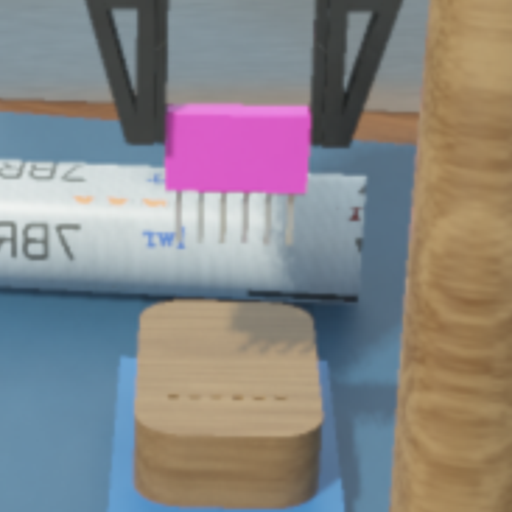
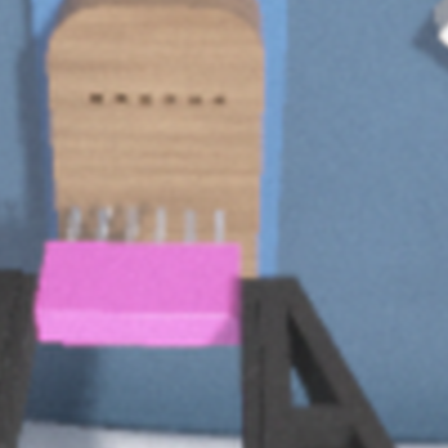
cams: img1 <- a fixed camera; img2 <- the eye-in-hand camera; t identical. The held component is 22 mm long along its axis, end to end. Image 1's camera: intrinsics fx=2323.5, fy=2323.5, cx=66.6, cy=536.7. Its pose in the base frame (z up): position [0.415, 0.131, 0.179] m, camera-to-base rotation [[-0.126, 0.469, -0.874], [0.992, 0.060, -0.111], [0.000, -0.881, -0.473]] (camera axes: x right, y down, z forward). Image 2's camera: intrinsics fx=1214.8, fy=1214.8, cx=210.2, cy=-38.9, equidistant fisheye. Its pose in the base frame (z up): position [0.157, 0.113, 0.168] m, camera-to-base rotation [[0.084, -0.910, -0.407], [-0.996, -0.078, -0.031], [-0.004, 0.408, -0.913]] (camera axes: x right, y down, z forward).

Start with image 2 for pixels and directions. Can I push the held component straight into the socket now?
Yes. It's lined up and straight, so guide it straight in.
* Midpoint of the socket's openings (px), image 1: (227, 397)
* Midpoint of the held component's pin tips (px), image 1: (233, 242)
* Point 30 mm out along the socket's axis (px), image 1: (233, 223)
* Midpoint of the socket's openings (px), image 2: (157, 100)
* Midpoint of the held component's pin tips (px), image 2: (147, 212)
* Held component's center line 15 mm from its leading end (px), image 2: (140, 291)
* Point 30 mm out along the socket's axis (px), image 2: (146, 227)
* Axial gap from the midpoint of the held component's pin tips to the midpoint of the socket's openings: 26.8 mm
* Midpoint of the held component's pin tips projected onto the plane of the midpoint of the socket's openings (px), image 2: (156, 101)
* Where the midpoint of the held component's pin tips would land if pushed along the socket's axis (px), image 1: (227, 396)

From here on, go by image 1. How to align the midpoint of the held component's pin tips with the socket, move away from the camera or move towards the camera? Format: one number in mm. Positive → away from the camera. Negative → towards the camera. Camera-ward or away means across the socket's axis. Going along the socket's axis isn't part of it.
-0.1
